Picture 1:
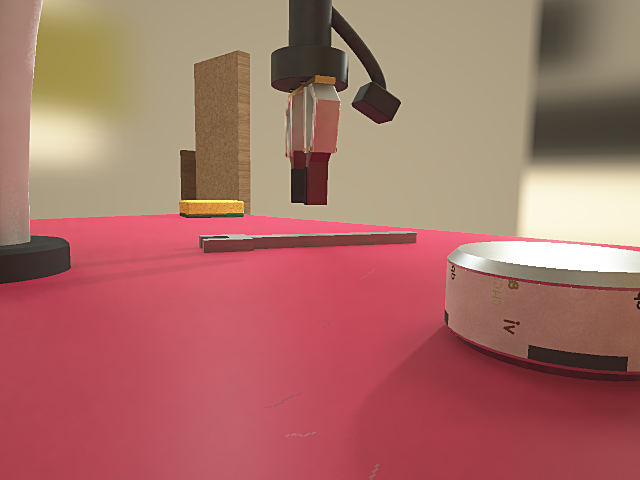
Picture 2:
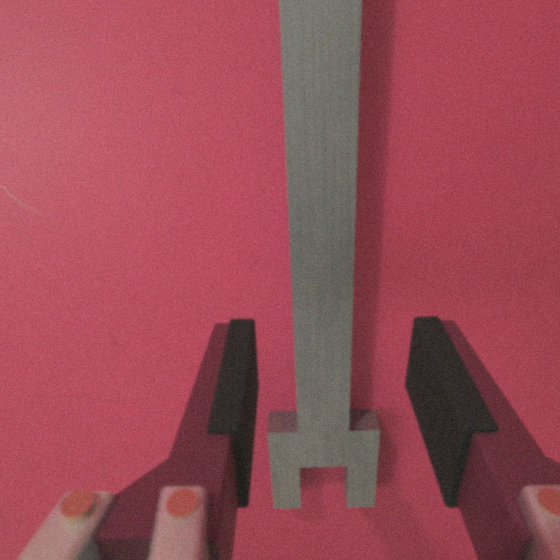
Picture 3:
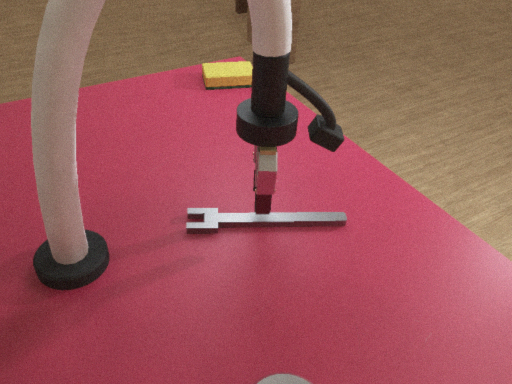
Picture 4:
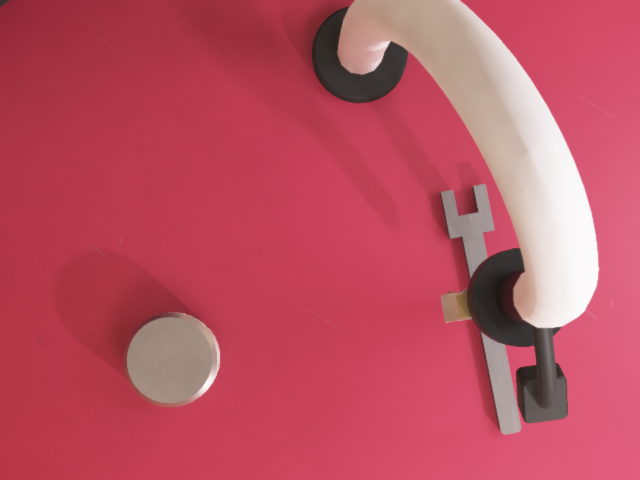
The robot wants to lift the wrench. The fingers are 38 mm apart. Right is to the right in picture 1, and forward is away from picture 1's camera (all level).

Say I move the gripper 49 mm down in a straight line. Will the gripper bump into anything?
Yes
